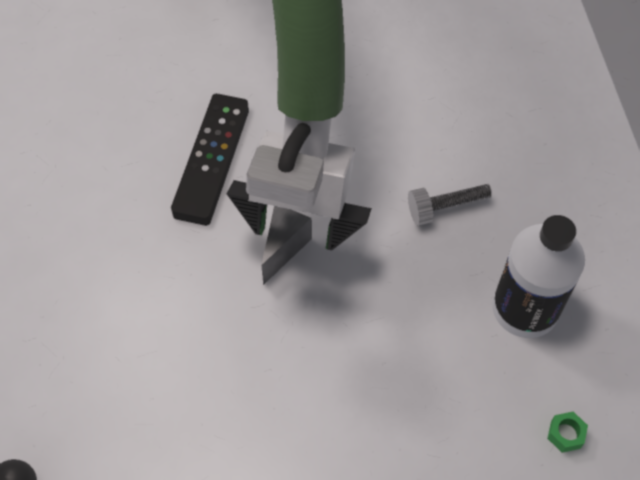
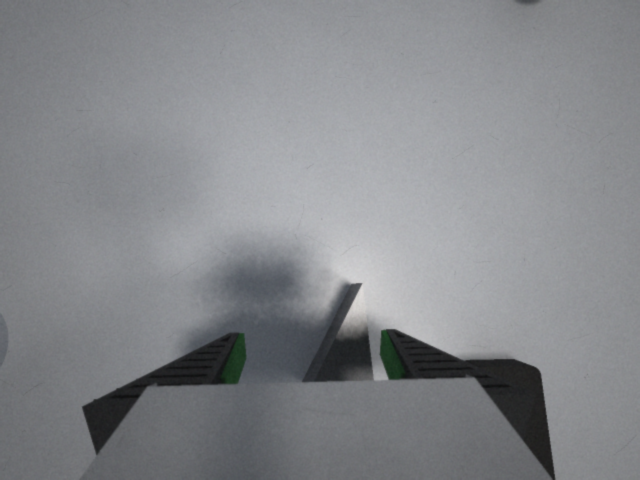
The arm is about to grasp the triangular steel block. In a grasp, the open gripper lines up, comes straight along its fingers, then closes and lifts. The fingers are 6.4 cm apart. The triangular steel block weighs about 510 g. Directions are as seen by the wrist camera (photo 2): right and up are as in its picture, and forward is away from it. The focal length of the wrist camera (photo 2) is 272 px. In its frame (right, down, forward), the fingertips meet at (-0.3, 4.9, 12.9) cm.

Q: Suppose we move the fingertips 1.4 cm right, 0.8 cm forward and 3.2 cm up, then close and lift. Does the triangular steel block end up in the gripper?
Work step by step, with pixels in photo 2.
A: Open fingertips: (277, 274) and (403, 272)
Their height above the table: 5.8 cm
Way in: clear.
Between the pads: nothing. They close 2.6 cm to the side of it.
Answer: No.

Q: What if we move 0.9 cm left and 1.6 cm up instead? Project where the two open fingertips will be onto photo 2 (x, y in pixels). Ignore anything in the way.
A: (226, 312) and (361, 309)

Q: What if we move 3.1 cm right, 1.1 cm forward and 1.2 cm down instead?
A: (312, 361) and (435, 358)

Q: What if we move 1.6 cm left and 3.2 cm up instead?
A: (211, 277) and (346, 275)

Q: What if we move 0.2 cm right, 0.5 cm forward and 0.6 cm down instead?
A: (253, 353) and (382, 350)
